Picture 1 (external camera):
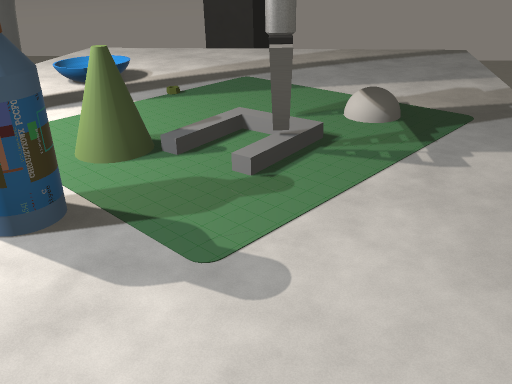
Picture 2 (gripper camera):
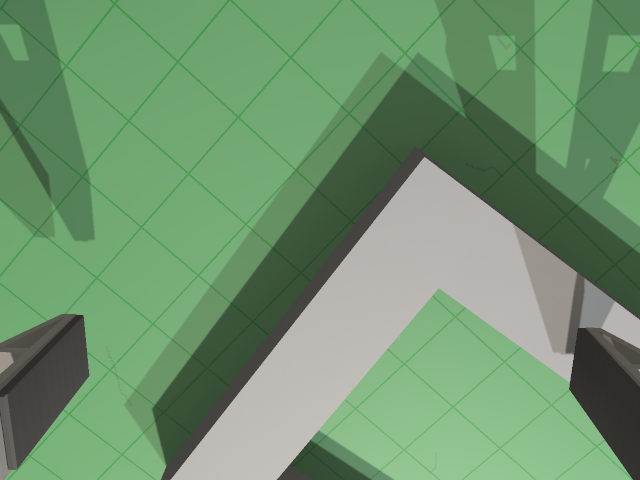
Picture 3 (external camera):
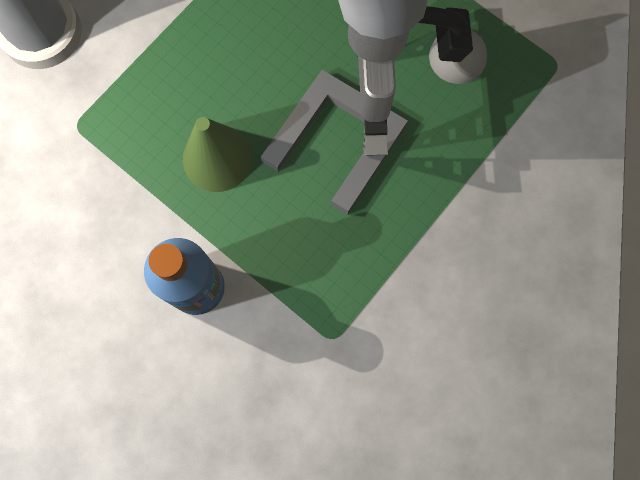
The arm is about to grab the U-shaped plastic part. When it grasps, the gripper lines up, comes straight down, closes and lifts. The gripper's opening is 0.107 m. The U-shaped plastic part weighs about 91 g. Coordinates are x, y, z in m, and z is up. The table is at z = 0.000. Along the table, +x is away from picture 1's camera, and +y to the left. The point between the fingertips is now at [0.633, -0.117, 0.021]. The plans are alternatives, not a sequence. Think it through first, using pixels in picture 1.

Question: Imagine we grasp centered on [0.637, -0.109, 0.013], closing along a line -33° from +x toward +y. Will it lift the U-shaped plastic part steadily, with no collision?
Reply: Open fingertips: [243, 133] and [297, 107]
Their height above the table: 0.013 m
Way in: clear.
The fingers overlap it by 0.003 m from their tips.
Width at the pads: 0.021 m
Once gripped, the pads press on it head-on.
Weight: about 91 g
Center of mass: [251, 133], 0.039 m horizontally from the middle of where it's gripped
The pads can hold that.
Answer: Yes

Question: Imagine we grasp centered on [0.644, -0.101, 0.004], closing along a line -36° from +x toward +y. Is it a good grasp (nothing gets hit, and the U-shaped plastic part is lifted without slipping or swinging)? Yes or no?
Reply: Open fingertips: [233, 139] and [291, 113]
Their height above the table: 0.004 m
Way in: clear.
The fingers overlap it by 0.012 m from their tips.
Width at the pads: 0.020 m
Once gripped, the pads press on it head-on.
Weight: about 91 g
Center of mass: [251, 133], 0.041 m horizontally from the middle of where it's gripped
The pads can hold that.
Answer: Yes

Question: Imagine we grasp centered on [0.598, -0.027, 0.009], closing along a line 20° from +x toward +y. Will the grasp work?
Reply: Open fingertips: [178, 121] and [203, 154]
Their height above the table: 0.009 m
Way in: clear.
The fingers overlap it by 0.007 m from their tips.
Width at the pads: 0.033 m
Once gripped, the pads press on it head-on.
Weight: about 91 g
Center of mass: [251, 133], 0.061 m horizontally from the middle of where it's gripped
The pads can hold that.
Answer: Yes

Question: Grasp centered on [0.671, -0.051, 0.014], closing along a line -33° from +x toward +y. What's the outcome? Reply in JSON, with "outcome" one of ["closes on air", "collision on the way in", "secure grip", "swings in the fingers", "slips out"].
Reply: Open fingertips: [188, 123] and [246, 99]
Their height above the table: 0.014 m
Way in: clear.
Between the pads: nothing. They close 0.001 m to the side of it.
Answer: {"outcome": "closes on air"}

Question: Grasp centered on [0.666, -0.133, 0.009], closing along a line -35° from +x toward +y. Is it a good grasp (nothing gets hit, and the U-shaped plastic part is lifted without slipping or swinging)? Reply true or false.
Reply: Open fingertips: [266, 126] and [316, 103]
Their height above the table: 0.009 m
Way in: clear.
The fingers overlap it by 0.006 m from their tips.
Width at the pads: 0.020 m
Once gripped, the pads press on it head-on.
Weight: about 91 g
Center of mass: [251, 133], 0.038 m horizontally from the middle of where it's gripped
The pads can hold that.
Answer: true
